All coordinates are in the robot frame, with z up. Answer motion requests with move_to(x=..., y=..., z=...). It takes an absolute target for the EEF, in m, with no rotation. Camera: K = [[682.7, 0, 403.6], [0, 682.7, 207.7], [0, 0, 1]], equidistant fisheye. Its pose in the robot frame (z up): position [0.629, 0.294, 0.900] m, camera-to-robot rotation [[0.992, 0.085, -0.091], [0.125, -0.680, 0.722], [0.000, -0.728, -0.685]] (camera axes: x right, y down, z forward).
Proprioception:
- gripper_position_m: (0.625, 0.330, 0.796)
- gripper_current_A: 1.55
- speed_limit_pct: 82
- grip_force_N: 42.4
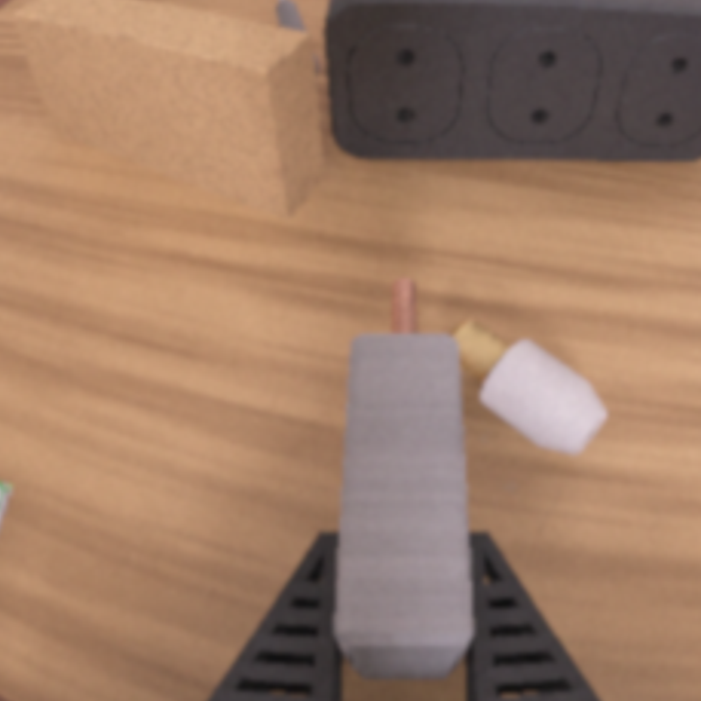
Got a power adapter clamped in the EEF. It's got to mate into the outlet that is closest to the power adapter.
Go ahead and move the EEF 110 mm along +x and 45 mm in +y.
move_to(x=0.735, y=0.375, z=0.796)
